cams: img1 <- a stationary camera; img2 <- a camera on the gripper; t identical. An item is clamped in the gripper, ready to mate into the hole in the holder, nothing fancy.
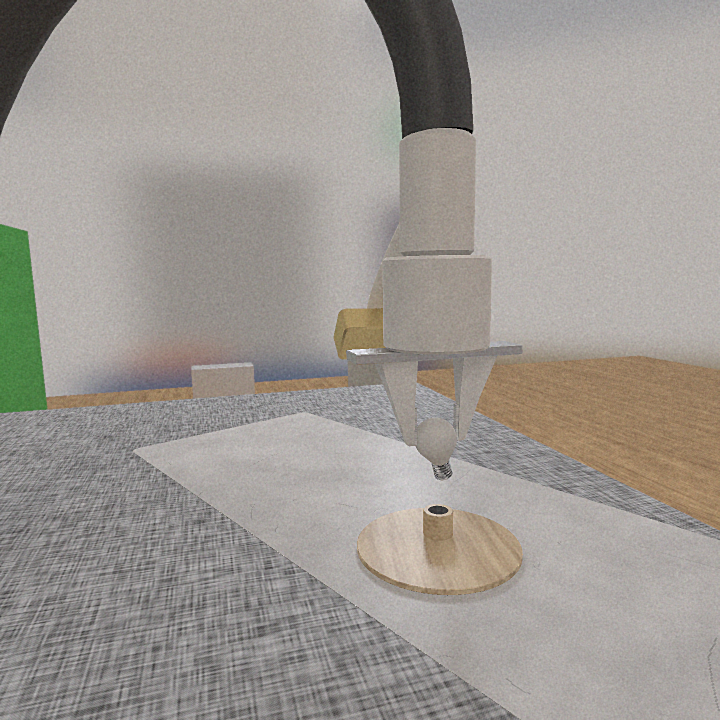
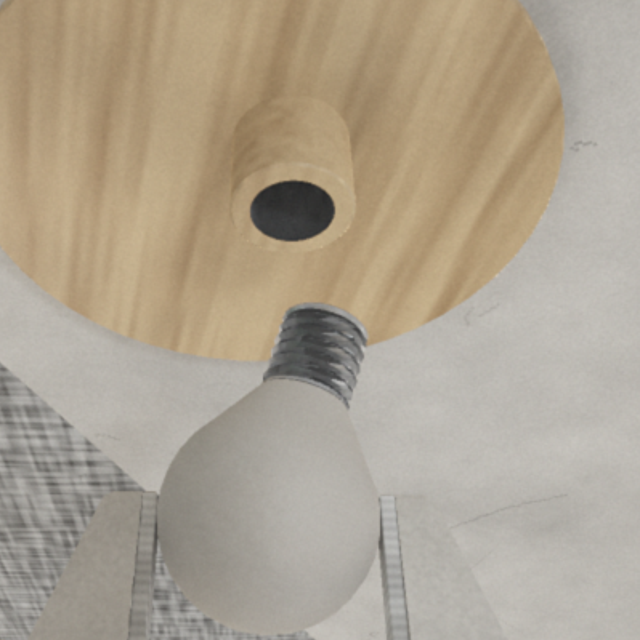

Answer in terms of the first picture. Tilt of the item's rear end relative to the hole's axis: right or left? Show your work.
Leading end at [443, 475]
30 mm back along its center line: [434, 435]
If it were straight, that would be at [444, 429]
The difference has a component of 9.5 px left
At about 1.62 px/mm, that's 9.5 / 1.62 = 5.9 mm
Its rear end leans asin(5.9 / 30) = 11° that way, so its leading end points right
Answer: Left
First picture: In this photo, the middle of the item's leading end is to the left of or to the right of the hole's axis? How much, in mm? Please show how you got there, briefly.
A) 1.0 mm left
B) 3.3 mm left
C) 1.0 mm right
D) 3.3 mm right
Leading end at [443, 475], hole at [438, 510]
Gap along the axis ≈ 22.6 mm
Pushed straight in, it lands at [443, 508]
Its miss has a component of 5.2 px right
Scale that way ≈ 1.57 px/mm
Offset = 5.2 / 1.57 = 3.3 mm
Answer: D
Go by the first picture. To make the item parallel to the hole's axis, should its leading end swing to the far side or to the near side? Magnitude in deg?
Near side, 15 degrees
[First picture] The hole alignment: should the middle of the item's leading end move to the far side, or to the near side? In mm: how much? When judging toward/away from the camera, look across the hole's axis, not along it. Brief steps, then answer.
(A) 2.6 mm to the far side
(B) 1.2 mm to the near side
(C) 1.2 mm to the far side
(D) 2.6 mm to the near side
The first picture: leading end at [443, 475], hole at [438, 510]
The second picture: leading end at [326, 325], hole at [292, 212]
Let g be the gap along the axis, d the offset away from the first picture's camera, and s the offset to the right in the first picture
s ≈ 3.3 mm
In the first picture it looks 21.6 mm out along the axis: 0.91 g + 0.42 d = 21.6
In the second picture it looks 15.3 mm out along the axis: 0.7 g - 0.63 d + 0.35 s = 15.3
Solving: g = 22.5 mm, d = 2.6 mm
Answer: D
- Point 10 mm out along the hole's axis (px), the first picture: [438, 495]
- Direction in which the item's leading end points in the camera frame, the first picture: [0.25, 0.90, 0.36]
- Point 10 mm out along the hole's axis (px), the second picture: [293, 260]
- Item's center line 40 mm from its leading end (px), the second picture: [235, 622]
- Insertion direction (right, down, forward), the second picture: [0.02, -0.77, 0.64]
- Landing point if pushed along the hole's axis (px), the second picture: [319, 207]
